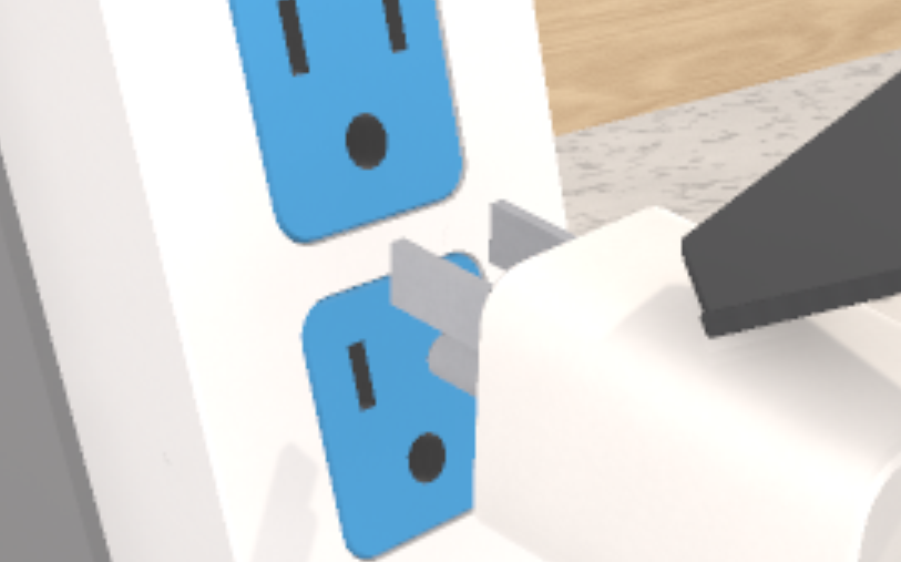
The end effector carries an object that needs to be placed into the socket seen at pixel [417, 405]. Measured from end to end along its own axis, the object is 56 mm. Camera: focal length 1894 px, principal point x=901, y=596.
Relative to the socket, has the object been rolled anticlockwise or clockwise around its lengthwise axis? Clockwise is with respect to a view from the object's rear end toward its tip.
Anticlockwise
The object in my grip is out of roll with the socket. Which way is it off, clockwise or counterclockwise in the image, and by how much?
Counterclockwise, by 3.1°.
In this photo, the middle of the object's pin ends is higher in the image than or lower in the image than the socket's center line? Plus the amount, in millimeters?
10.9 mm higher
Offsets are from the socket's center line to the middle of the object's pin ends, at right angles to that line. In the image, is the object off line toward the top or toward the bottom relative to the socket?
Toward the top
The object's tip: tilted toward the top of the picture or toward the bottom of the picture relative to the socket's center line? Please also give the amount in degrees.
17.4° up
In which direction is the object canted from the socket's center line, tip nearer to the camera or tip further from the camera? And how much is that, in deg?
6.6° nearer
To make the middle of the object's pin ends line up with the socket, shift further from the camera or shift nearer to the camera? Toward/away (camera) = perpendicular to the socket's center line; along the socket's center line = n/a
Further
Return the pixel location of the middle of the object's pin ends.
x=443, y=297
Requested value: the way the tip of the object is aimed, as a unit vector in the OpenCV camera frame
[-0.82, -0.45, 0.36]
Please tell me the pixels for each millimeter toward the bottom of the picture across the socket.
9.6
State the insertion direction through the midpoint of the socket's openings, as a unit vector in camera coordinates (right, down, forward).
[-0.84, -0.16, 0.51]
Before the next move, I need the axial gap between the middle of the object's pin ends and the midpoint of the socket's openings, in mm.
13.0
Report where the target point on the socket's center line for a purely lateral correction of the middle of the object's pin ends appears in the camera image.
x=508, y=419
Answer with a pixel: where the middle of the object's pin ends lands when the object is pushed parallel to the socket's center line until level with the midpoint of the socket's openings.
x=349, y=286
